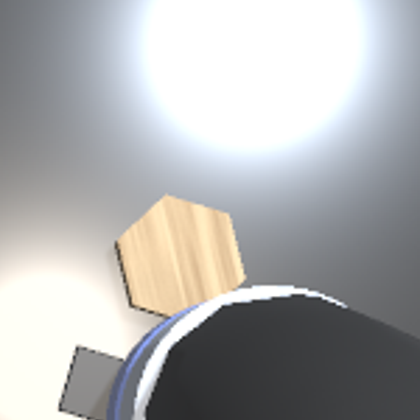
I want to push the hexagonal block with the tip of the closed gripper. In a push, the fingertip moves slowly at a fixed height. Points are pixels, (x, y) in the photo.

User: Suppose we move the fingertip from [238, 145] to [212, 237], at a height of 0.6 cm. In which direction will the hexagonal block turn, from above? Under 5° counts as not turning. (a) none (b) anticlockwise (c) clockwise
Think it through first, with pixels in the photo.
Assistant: In the photo, it goes mostly down.
The center of mass is at [179, 260].
The push's line passes right of the center of mass.
Pushing down, right of the center of mass, turns it clockwise.
Answer: c
